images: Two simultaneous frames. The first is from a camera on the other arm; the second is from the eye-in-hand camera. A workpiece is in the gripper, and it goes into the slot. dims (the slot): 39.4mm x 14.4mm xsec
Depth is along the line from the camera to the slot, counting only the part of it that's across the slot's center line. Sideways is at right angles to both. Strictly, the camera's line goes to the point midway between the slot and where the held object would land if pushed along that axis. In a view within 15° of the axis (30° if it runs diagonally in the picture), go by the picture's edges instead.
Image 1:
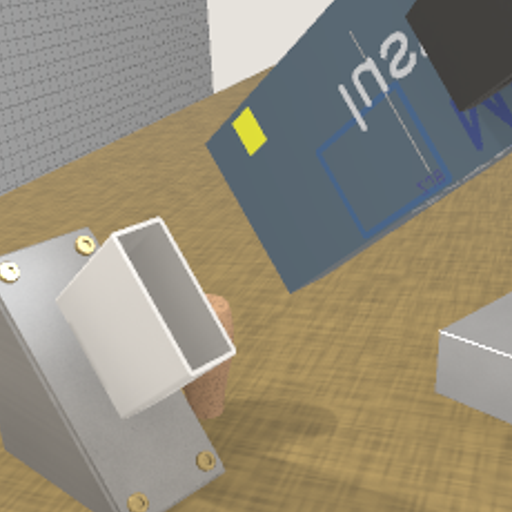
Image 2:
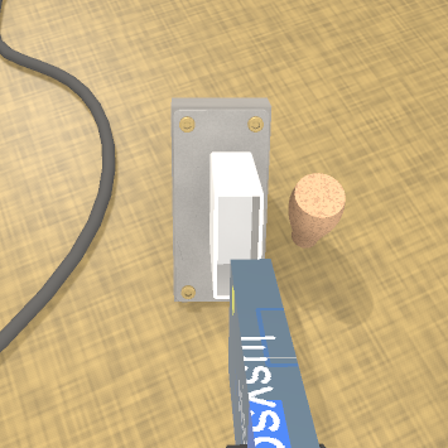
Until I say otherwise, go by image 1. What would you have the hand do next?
It's lined up and straight, so push it straight in.
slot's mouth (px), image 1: (175, 294)
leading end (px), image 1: (264, 212)
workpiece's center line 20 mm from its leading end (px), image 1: (321, 163)
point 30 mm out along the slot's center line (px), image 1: (235, 243)
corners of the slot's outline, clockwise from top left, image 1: (116, 236), (159, 221), (232, 350), (192, 371)
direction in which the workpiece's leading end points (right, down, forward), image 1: [-0.51, 0.30, 0.81]
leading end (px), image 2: (248, 314)
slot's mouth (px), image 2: (237, 247)
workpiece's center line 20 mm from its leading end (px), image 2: (255, 358)
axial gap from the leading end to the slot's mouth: 43.3 mm
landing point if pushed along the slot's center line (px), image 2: (237, 244)
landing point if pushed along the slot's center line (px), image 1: (172, 291)
